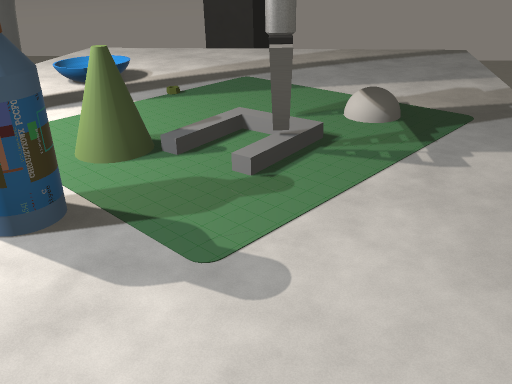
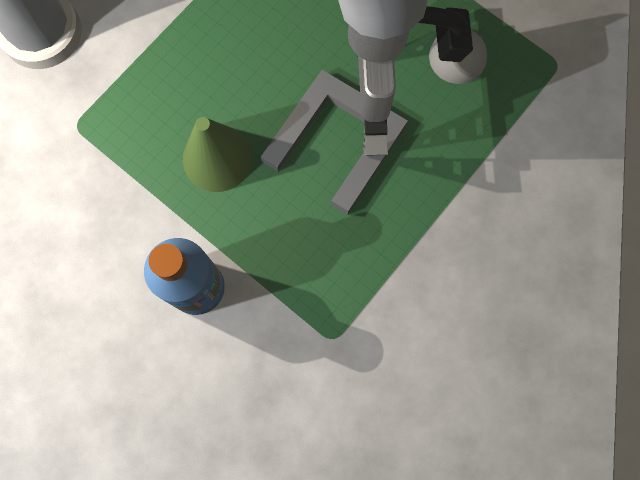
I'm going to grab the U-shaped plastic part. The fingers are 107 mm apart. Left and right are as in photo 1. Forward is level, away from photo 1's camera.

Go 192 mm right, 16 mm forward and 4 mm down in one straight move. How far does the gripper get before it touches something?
About 75 mm
